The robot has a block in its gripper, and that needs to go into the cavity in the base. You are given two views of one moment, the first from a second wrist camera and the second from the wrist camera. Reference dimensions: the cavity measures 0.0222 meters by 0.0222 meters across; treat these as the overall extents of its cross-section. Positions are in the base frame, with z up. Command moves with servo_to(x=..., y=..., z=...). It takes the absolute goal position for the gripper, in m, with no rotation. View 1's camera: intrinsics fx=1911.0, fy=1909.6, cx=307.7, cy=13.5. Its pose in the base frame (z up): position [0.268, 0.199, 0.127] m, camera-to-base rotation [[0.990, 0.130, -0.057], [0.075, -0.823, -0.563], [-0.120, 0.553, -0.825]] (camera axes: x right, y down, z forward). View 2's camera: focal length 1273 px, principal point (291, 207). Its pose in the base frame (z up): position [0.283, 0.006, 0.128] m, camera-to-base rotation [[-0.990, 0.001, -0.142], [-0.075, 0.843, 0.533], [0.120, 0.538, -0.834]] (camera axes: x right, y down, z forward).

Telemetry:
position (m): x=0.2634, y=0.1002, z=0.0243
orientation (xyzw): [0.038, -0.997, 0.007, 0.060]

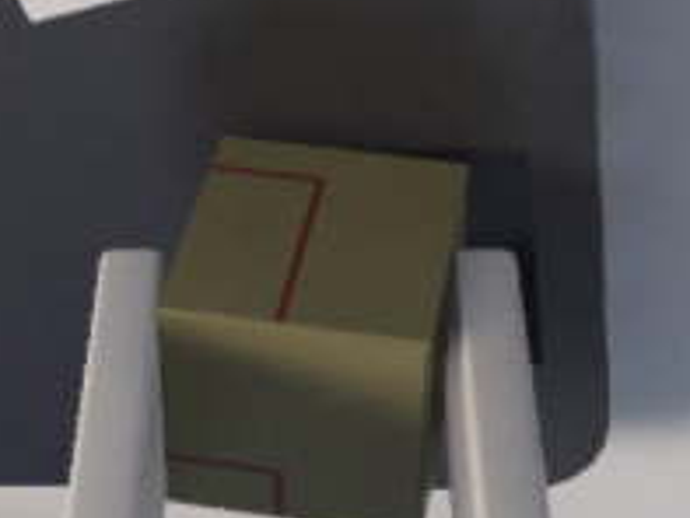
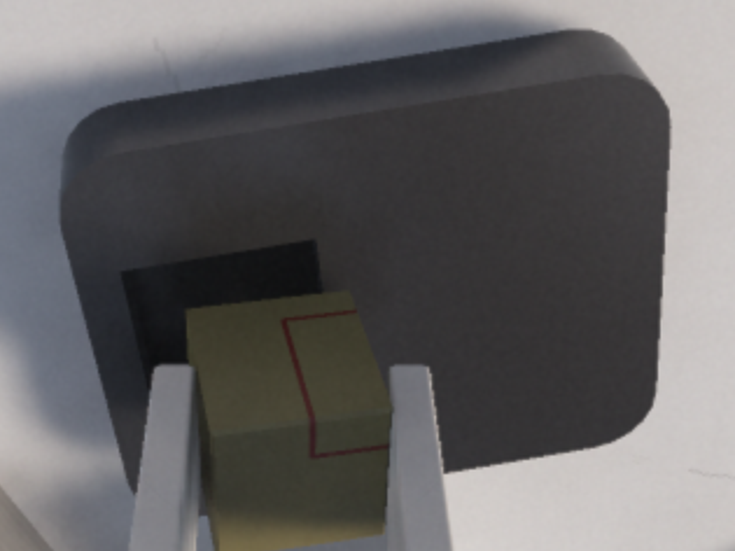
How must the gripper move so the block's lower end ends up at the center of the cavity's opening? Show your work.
Now at x=0.2634, y=0.1002, z=0.0243
Move by x=0.0042, y=-0.0029, z=-0.0019
x: 0.2634 + 0.0042 = 0.2676
y: 0.1002 - 0.0029 = 0.0973
z: 0.0243 - 0.0019 = 0.0224
=> servo_to(x=0.2676, y=0.0973, z=0.0224)
